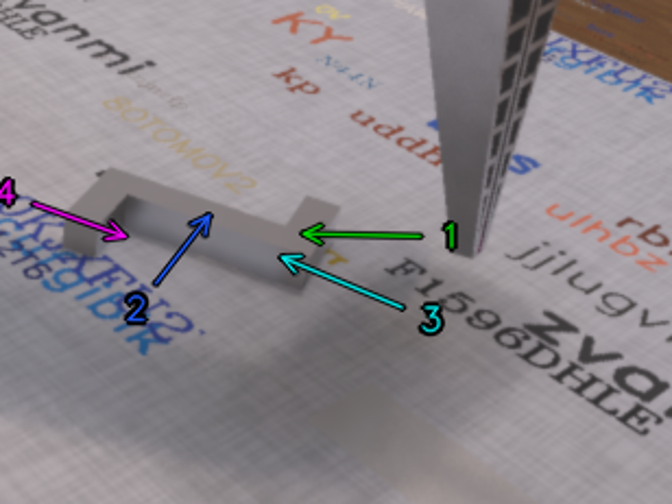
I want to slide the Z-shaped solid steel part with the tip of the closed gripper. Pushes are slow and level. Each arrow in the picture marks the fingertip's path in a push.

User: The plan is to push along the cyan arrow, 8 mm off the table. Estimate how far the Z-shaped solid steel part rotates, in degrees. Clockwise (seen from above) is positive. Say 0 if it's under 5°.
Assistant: 0
